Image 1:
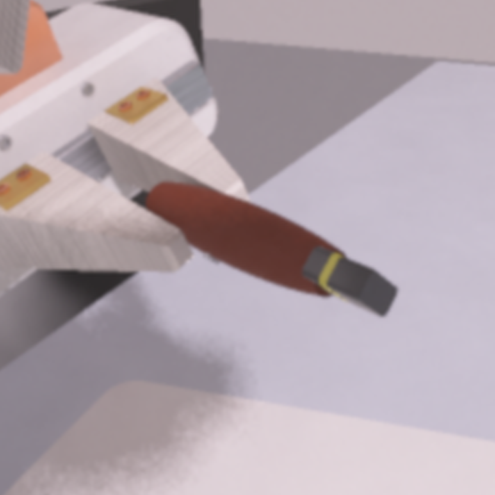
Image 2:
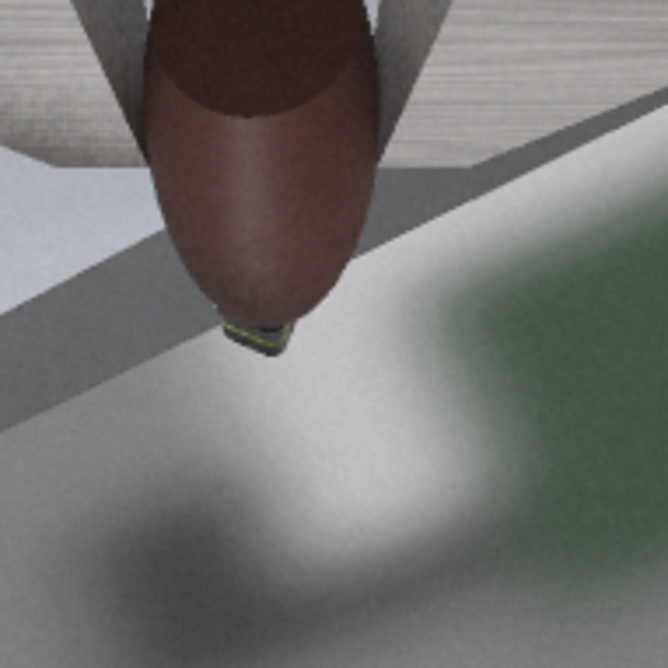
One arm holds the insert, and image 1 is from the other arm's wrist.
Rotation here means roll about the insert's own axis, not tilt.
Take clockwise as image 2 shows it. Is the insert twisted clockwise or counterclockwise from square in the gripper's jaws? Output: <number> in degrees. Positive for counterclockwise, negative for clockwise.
-24
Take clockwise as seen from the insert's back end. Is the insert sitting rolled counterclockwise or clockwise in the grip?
Clockwise
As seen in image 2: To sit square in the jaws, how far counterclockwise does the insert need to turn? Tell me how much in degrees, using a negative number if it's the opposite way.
24
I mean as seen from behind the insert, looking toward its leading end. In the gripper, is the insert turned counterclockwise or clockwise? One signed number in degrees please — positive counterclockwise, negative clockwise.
-24
